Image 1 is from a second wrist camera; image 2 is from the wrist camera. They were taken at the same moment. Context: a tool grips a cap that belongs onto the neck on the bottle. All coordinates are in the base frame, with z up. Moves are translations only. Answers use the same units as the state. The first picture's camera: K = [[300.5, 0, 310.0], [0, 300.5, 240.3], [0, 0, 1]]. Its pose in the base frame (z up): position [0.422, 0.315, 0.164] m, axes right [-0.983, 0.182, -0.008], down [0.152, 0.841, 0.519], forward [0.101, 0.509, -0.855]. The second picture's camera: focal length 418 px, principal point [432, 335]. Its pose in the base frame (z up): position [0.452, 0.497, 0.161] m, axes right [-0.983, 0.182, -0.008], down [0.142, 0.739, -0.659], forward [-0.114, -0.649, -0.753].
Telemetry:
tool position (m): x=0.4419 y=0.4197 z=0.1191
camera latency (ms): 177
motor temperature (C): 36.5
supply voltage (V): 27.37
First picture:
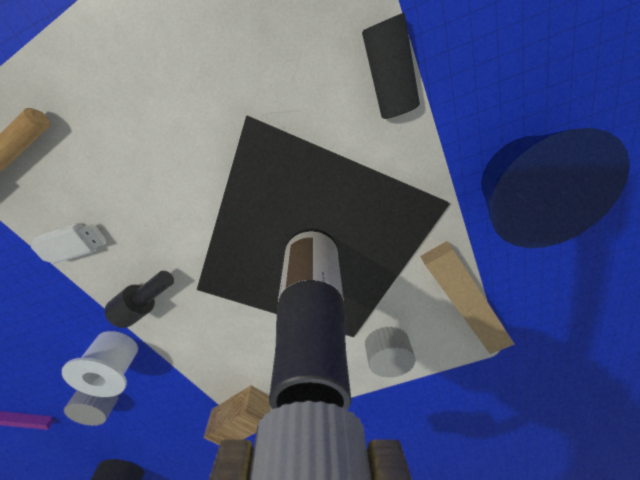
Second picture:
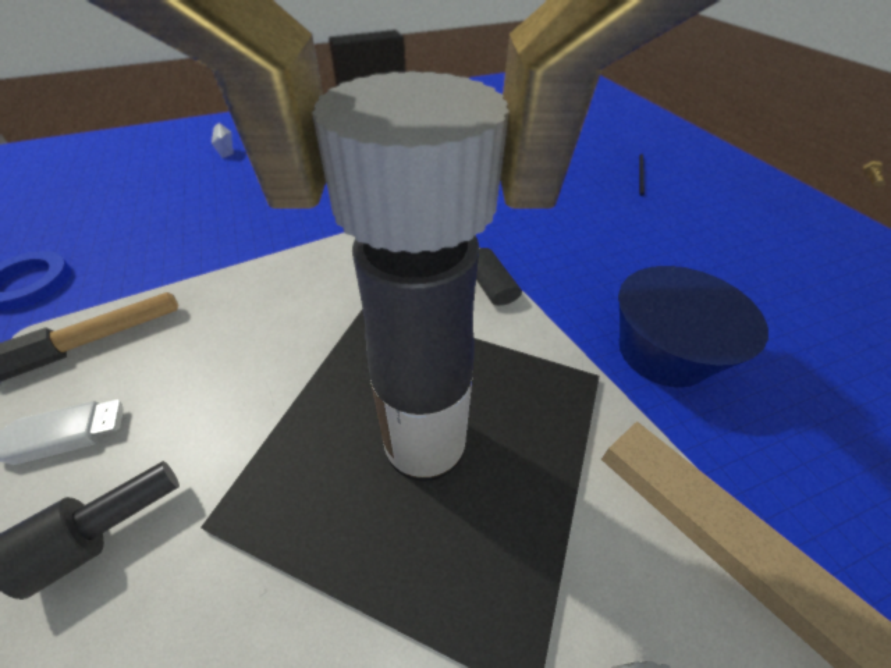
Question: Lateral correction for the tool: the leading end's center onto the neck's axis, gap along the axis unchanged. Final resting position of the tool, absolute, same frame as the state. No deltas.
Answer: x=0.4422 y=0.4202 z=0.1191
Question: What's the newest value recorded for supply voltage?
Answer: 27.37 V
